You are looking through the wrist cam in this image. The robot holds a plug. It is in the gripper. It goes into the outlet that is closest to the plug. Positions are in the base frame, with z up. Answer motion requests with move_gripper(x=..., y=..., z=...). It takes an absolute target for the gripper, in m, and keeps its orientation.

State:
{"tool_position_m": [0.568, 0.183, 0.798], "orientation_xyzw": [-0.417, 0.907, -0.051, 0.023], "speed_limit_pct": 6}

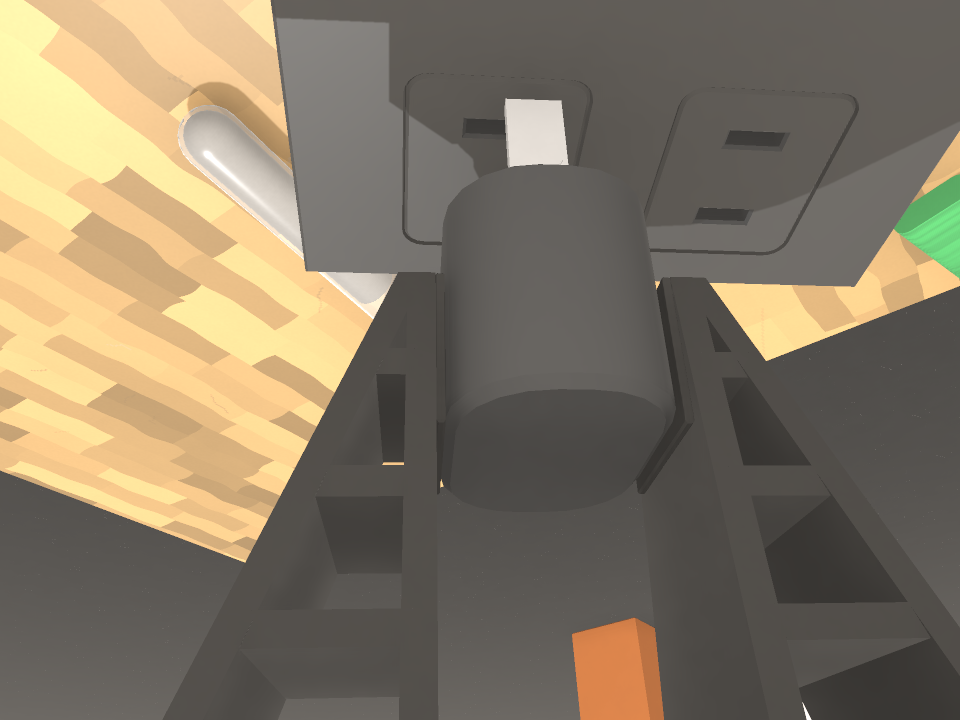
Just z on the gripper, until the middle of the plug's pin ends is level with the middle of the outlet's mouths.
move_gripper(x=0.568, y=0.183, z=0.797)
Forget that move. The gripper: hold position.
move_gripper(x=0.568, y=0.183, z=0.798)
